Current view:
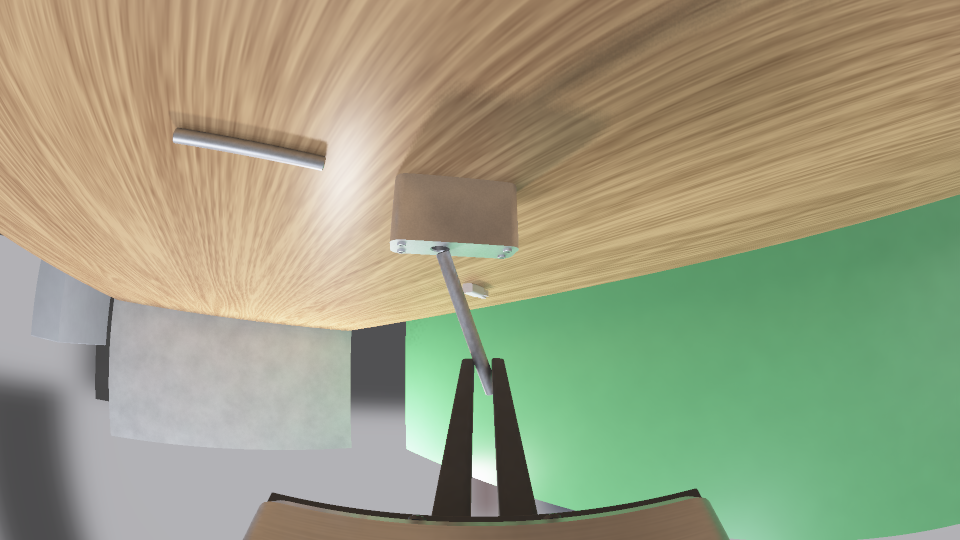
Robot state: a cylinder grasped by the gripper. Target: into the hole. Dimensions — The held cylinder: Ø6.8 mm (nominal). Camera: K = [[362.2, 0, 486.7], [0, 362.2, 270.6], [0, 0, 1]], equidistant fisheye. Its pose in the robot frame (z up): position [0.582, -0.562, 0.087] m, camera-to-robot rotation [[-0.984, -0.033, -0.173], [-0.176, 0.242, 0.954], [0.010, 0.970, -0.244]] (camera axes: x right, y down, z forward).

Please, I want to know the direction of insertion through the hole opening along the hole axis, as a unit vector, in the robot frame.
[0.00, 0.00, -1.00]

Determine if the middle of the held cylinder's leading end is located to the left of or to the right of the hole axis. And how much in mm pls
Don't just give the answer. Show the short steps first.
Tip at (442, 252), hole at (439, 249)
Gap along the axis ≈ 1.2 mm
Pushed straight in, it lands at (442, 249)
Its miss has a component of 2.7 px right
Scale that way ≈ 2.07 px/mm
Offset = 2.7 / 2.07 = 1.3 mm
So: right, 1.3 mm

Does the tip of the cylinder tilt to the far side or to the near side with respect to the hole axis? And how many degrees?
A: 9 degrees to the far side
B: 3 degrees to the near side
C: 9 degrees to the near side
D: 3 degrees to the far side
C

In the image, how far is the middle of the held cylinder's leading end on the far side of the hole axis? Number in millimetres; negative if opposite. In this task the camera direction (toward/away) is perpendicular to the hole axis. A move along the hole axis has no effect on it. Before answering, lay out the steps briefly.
Tip at (442, 252), hole at (439, 249)
Gap along the axis ≈ 1.2 mm
Pushed straight in, it lands at (442, 249)
Its miss has a component of 0.8 px to the far side
Scale that way ≈ 0.62 px/mm
Offset = 0.8 / 0.62 = 1.3 mm
So: 1.3

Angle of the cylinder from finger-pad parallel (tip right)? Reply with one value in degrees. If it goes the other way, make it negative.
-19

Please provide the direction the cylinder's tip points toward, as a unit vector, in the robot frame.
[0.35, -0.12, -0.93]

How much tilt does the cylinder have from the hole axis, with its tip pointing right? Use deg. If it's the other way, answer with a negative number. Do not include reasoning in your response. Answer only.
-20

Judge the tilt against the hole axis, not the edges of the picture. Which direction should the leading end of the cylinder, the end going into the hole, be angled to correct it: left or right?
right

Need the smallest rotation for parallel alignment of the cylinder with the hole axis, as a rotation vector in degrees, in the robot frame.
[7, 21, 0]

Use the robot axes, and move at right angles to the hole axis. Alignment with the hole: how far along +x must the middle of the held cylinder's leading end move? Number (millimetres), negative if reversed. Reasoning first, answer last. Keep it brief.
Move right ≈ -1.3 mm, along [-1.00, -0.05, 0.00]
Move to the far side ≈ -1.3 mm, along [-0.05, 1.00, 0.00]
x: -1.3 × -1.0 + -1.3 × -0.05 = 1.4 mm
So: 1.4

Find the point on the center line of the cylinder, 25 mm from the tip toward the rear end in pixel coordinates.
(459, 301)

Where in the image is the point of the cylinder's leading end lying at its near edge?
(442, 251)

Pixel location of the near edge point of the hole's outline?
(439, 246)

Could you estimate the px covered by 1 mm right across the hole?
2.1

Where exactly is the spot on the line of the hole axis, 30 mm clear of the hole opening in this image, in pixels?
(438, 311)

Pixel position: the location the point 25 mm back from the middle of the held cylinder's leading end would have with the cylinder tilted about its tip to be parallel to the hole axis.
(441, 303)
